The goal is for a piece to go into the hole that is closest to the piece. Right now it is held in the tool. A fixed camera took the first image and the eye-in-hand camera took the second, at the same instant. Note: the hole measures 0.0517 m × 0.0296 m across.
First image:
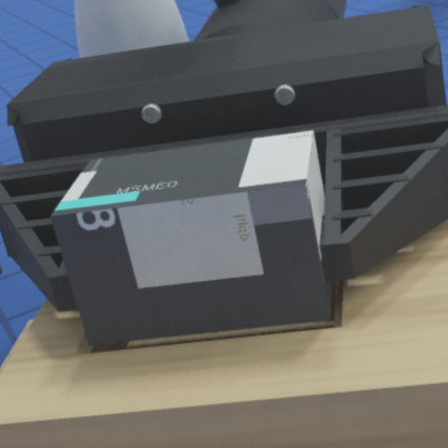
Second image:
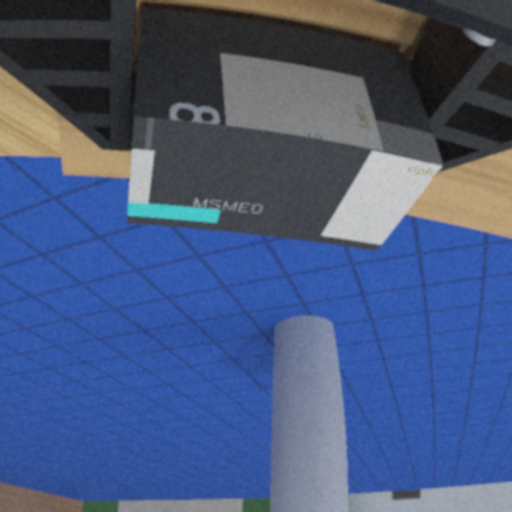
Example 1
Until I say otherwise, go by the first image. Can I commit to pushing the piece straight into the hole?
Yes. It's lined up and straight, so push it straight in.
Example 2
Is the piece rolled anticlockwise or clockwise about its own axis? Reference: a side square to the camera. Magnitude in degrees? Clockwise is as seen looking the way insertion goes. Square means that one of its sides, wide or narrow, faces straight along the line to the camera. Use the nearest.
15 degrees clockwise
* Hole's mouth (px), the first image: (217, 298)
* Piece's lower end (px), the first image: (217, 296)
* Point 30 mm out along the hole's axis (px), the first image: (188, 173)
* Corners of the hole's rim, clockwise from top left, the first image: (120, 277), (336, 252), (332, 322), (86, 348)
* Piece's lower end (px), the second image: (263, 78)
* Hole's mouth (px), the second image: (262, 78)
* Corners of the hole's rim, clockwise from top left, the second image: (139, 6), (404, 51), (355, 144), (132, 115)
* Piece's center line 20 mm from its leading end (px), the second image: (272, 148)
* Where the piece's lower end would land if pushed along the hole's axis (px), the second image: (263, 77)
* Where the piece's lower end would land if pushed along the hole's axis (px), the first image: (217, 297)
